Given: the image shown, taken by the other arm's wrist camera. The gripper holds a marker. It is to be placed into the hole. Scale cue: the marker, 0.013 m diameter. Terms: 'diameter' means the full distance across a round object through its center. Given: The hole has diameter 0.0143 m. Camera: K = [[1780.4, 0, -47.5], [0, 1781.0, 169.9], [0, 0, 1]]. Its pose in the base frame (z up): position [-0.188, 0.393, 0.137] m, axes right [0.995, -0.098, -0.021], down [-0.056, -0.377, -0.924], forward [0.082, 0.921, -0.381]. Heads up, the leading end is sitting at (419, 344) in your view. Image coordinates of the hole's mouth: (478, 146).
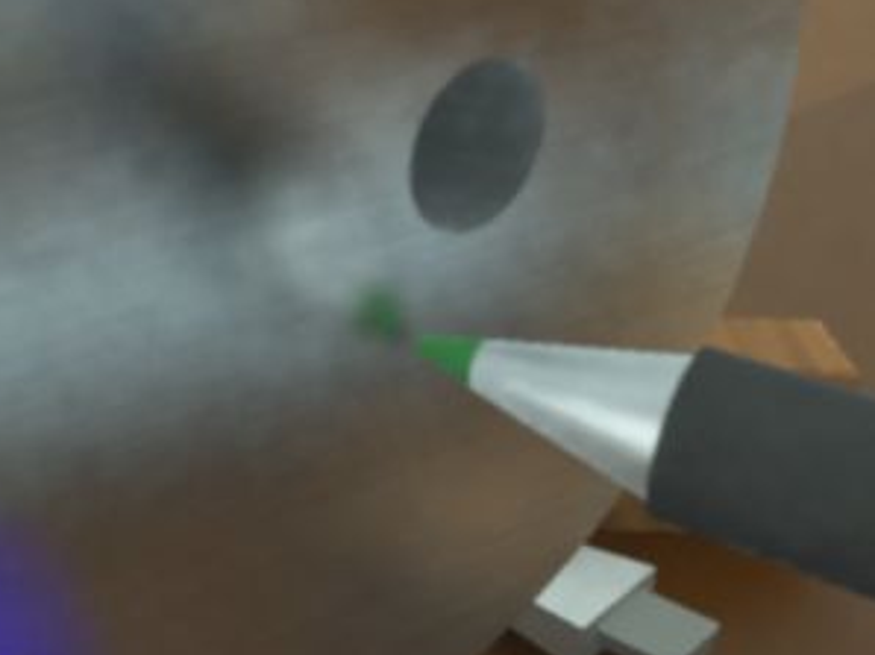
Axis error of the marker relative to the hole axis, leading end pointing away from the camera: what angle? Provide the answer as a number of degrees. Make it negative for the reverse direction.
-18
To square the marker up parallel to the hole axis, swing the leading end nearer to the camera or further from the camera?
further
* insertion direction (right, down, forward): [-0.52, -0.32, 0.79]
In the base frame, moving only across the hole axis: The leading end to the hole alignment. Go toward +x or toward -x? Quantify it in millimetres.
+x, 5.0 mm
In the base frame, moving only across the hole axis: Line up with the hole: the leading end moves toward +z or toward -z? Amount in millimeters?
+z, 14.9 mm
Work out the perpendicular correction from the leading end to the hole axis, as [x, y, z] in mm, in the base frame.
[5.0, 2.4, 14.9]
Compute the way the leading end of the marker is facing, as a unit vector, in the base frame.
[-0.71, 0.70, 0.03]
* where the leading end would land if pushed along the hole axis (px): (410, 339)
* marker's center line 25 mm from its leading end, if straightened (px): (693, 492)
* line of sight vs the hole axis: 52°
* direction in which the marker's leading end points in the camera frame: [-0.78, -0.26, 0.58]
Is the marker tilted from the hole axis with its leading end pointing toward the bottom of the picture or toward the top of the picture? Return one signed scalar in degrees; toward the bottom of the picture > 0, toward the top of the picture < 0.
8
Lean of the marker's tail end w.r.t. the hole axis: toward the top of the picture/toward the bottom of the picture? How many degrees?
up, 8°
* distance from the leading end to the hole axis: 15.9 mm
